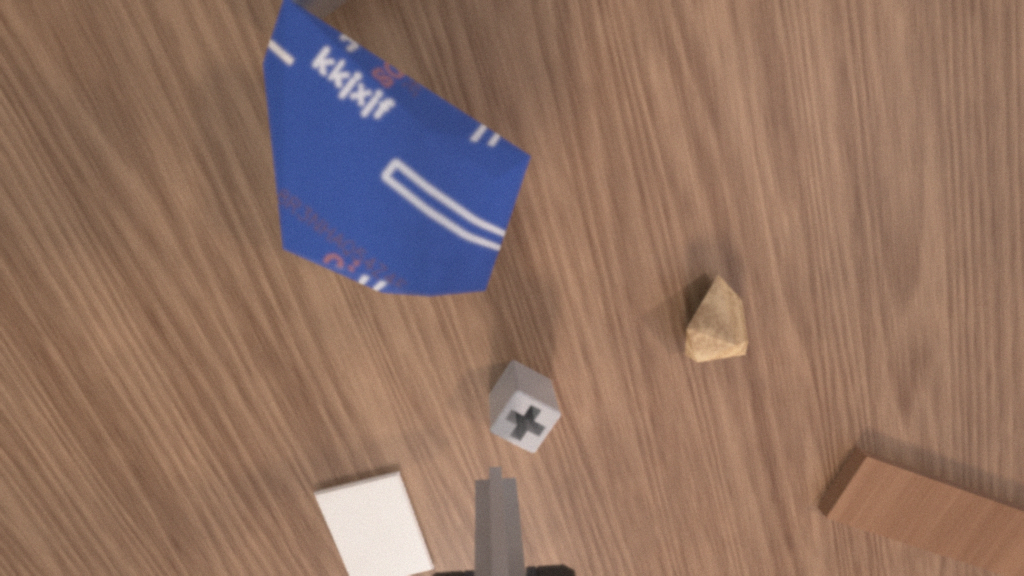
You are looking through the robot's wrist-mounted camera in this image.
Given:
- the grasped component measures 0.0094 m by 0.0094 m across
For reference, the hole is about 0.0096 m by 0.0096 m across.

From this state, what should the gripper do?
Swing the grasped component's back end 2° towards the camera, pivoting on its tip. Twist it 33° clockwise, as seen from its back end. Move the grasped component 8.3 mm right and 11.2 mm towards the camera. Then slide it straight in.
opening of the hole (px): [525, 423]
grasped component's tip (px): [495, 483]
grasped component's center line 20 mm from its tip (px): [499, 554]
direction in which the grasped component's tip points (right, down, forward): [-0.06, -0.33, 0.94]
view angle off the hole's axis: 32°
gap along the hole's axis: 6.1 mm
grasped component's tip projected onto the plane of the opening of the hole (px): [495, 467]
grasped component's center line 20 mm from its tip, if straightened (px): [498, 551]
